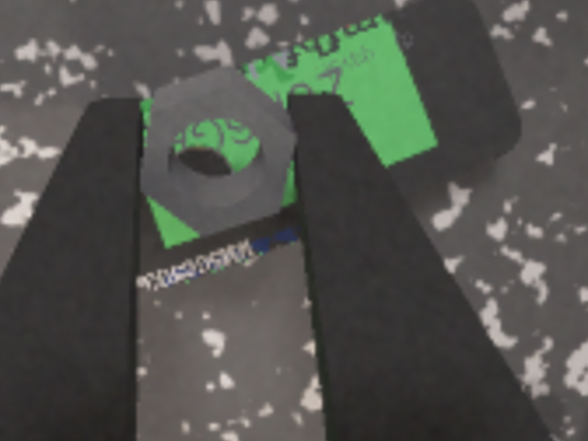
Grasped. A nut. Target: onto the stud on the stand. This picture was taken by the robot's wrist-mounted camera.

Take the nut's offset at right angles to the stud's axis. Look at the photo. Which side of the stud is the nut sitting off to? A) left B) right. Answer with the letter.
B

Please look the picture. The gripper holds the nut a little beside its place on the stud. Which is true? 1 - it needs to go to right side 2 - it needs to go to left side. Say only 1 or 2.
2

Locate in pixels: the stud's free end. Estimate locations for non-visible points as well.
(198, 181)

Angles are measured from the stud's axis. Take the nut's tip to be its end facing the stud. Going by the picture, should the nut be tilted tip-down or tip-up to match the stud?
tip-down

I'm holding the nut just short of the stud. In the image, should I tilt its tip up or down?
Down

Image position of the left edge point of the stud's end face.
(162, 181)

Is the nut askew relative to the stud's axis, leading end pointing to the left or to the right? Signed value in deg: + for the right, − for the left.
-0.6

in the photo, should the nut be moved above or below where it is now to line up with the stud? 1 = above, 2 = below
2

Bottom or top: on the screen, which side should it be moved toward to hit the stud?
bottom

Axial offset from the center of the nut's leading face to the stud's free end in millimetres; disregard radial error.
Can't tell exactly when looking along the axis: probably 7 to 20 mm. A side view would help.

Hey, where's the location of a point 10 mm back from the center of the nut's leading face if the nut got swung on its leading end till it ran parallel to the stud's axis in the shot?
(215, 134)

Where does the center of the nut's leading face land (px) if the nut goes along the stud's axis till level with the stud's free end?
(215, 137)

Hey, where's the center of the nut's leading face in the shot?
(215, 136)

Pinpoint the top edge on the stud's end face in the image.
(199, 145)

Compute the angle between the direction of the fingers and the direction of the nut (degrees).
27.5

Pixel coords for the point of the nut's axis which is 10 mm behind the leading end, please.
(216, 163)
